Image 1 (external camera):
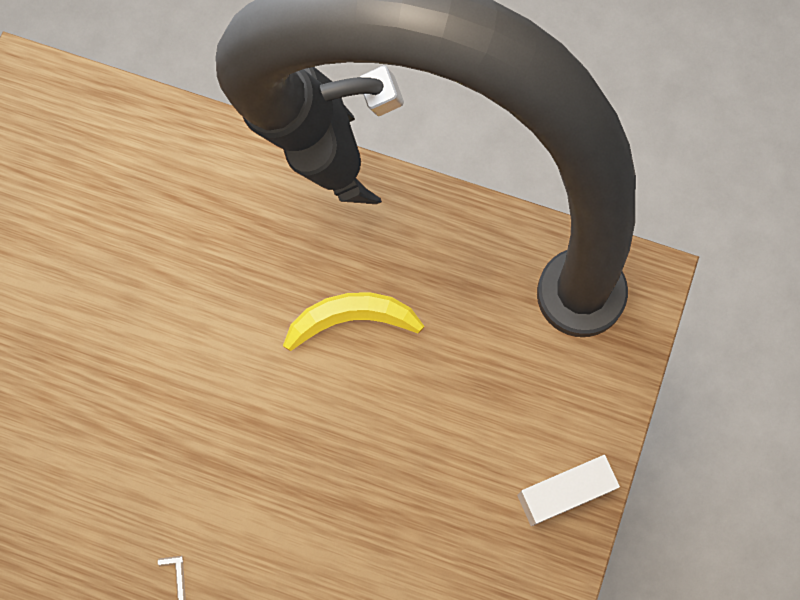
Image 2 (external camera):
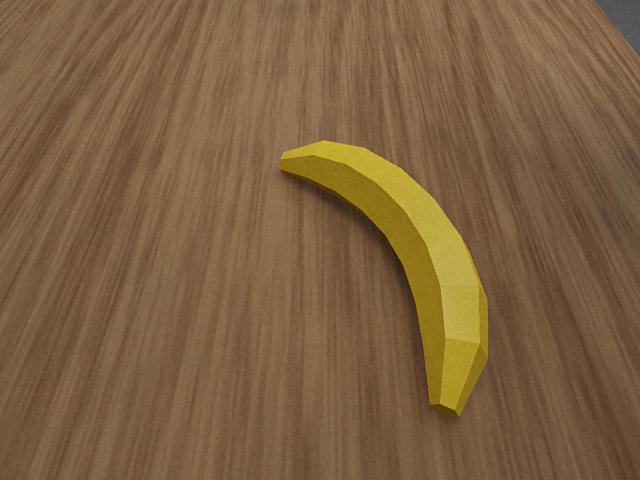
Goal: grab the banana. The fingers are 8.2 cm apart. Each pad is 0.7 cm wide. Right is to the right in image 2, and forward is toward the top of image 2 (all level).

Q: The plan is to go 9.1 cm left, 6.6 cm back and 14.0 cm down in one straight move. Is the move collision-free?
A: No
